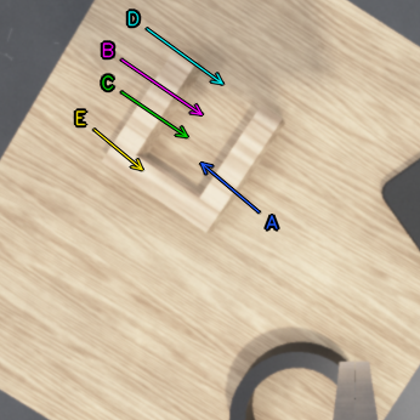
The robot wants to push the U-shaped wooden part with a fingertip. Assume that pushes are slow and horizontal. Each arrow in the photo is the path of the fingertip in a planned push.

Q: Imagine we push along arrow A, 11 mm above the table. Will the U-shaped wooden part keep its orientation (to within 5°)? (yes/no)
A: yes
